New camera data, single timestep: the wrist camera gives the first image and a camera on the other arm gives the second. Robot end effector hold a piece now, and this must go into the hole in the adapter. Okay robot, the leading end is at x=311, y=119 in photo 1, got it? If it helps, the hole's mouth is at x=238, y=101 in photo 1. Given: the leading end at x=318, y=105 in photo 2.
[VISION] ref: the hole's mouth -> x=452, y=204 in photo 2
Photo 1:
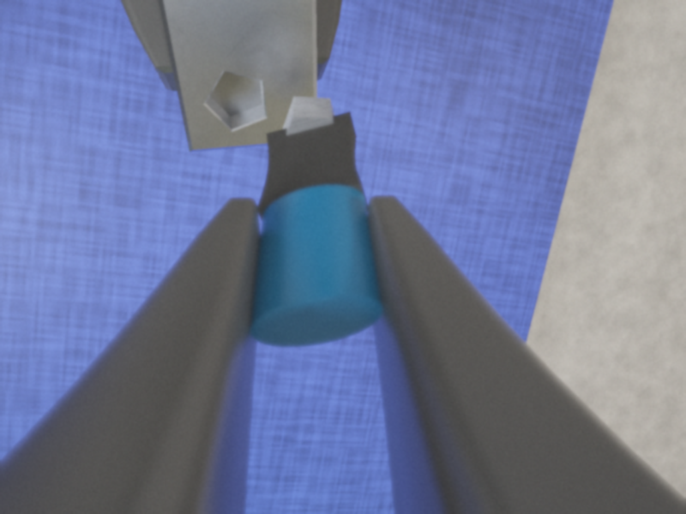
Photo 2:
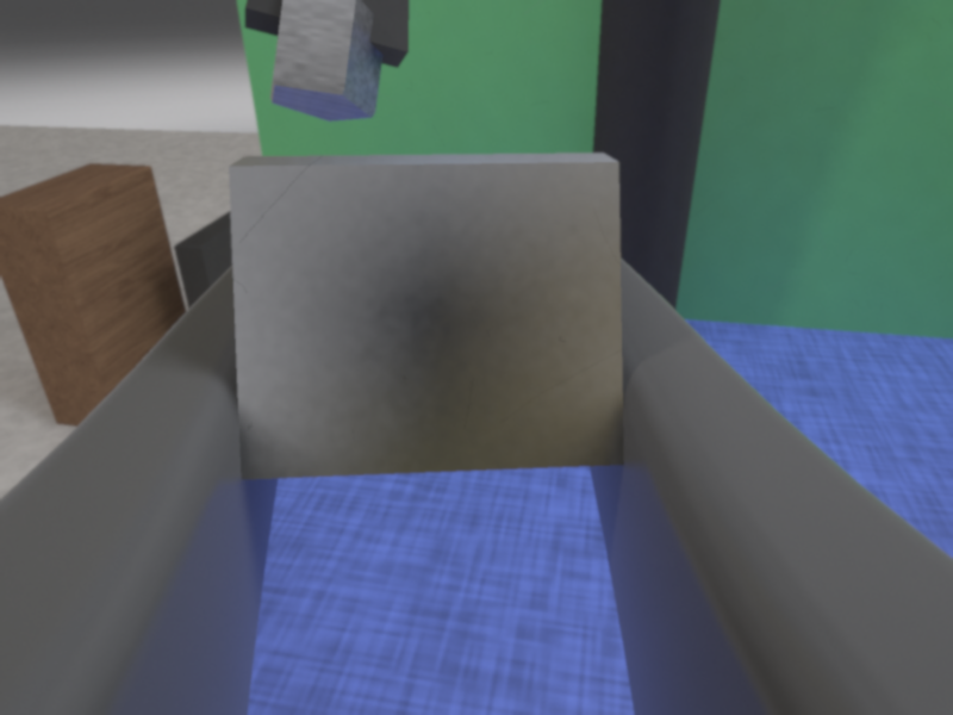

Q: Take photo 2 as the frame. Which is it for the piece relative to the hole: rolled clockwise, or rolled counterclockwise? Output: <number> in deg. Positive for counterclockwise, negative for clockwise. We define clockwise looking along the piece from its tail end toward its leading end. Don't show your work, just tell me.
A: 15

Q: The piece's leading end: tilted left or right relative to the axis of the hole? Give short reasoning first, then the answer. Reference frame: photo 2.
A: Leading end at x=318, y=105
10 mm back along its center line: x=330, y=14
If it were straight, that would be at x=315, y=13
The difference has a component of 15.0 px right
At about 9.19 px/mm, that's 15.0 / 9.19 = 1.6 mm
Its tail end leans asin(1.6 / 10) = 9° that way, so its leading end points left
=> Left

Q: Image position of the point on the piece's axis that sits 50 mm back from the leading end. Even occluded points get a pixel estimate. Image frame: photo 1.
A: x=315, y=279

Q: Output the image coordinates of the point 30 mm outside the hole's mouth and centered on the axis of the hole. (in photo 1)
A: x=249, y=170

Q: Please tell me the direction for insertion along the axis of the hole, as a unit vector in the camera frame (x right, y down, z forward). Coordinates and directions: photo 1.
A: [-0.22, -0.64, 0.73]

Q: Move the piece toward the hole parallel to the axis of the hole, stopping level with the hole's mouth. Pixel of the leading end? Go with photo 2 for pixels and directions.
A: x=322, y=206

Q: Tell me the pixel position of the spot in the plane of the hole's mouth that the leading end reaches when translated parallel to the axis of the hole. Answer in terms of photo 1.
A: x=302, y=97
